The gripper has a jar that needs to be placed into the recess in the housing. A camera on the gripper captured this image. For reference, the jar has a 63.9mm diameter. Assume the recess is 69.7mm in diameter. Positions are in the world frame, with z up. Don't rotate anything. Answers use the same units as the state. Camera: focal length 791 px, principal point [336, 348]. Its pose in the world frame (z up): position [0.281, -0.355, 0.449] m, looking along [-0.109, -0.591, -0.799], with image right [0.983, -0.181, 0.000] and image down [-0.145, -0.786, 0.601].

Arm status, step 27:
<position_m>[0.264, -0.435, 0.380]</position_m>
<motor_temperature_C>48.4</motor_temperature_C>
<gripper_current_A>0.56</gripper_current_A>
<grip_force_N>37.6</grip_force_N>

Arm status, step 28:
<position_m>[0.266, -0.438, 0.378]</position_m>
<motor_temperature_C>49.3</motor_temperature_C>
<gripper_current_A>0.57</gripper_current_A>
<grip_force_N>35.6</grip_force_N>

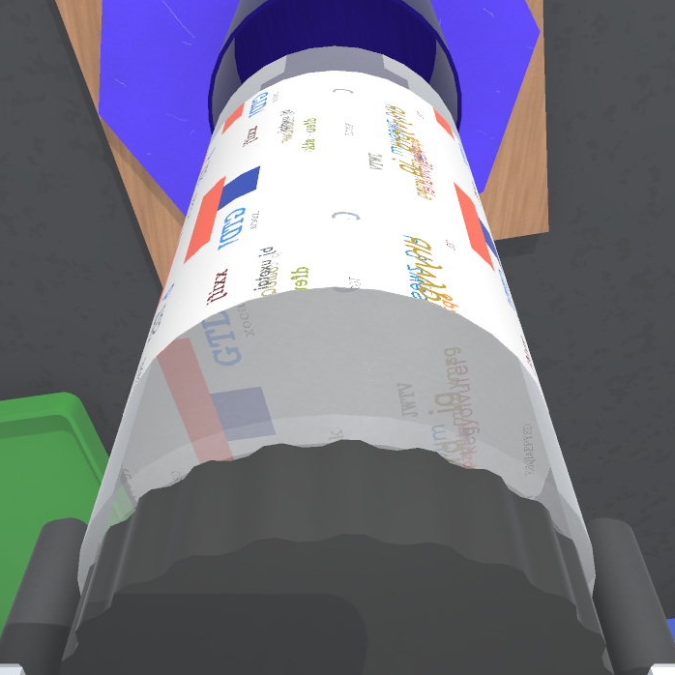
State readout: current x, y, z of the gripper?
[0.266, -0.438, 0.378]

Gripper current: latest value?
0.57 A

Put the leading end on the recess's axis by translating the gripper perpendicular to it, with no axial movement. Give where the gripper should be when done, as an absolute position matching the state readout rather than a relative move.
[0.266, -0.436, 0.378]
